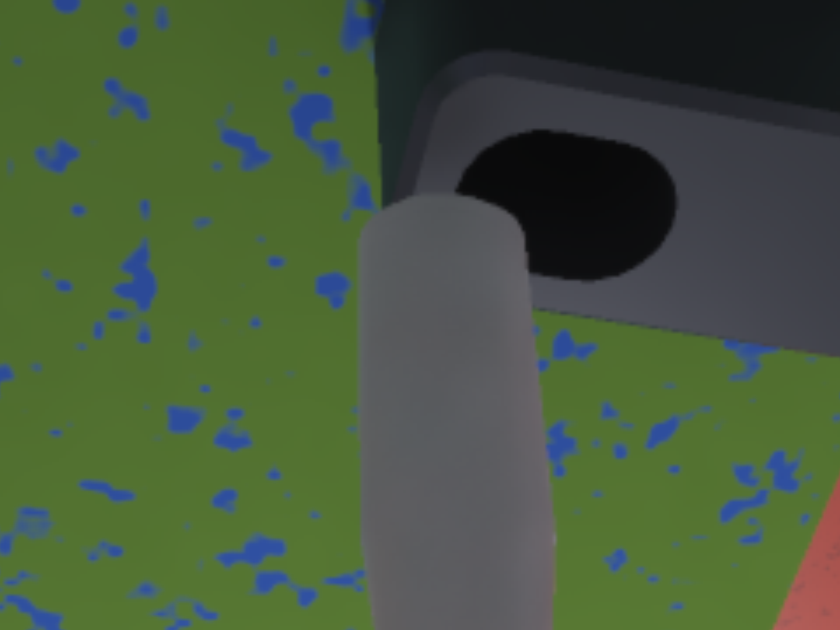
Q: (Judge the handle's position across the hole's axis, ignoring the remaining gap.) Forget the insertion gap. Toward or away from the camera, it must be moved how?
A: Away from the camera
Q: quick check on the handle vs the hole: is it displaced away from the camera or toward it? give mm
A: toward the camera, 5 mm
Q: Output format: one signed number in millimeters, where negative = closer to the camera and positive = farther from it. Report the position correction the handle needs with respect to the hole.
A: 5
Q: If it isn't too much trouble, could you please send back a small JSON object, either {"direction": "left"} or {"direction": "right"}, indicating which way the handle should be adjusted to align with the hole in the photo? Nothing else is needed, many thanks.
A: {"direction": "right"}
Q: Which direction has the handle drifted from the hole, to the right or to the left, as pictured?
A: It has drifted to the left.
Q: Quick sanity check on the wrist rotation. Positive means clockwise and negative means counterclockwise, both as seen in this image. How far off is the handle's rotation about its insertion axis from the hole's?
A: -11°
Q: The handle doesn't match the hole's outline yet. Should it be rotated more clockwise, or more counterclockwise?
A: It should be rotated more clockwise.
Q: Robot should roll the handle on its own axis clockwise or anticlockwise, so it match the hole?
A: clockwise
